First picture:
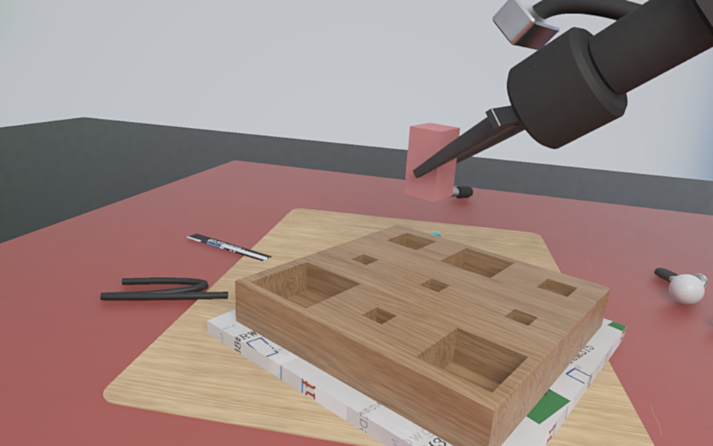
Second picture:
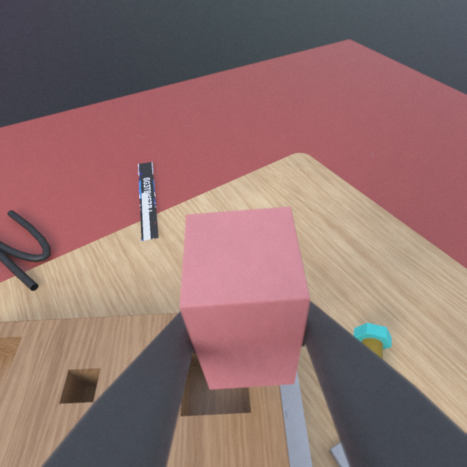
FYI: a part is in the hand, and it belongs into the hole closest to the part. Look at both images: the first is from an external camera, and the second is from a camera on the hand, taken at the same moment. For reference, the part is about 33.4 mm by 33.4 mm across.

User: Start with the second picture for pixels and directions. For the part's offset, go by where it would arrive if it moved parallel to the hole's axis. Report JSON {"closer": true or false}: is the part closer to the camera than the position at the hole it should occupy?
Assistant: {"closer": true}
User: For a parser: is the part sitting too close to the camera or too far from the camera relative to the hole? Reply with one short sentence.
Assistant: It is too close to the camera.
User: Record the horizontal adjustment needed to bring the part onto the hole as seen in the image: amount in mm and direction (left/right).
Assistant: 17.1 mm left
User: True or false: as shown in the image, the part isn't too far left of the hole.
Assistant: True
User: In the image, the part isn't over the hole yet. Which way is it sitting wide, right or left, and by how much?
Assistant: Right, 17.1 mm
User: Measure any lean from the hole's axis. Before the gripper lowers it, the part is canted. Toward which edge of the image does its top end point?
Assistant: Left
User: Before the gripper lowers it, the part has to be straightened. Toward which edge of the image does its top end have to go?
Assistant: Right
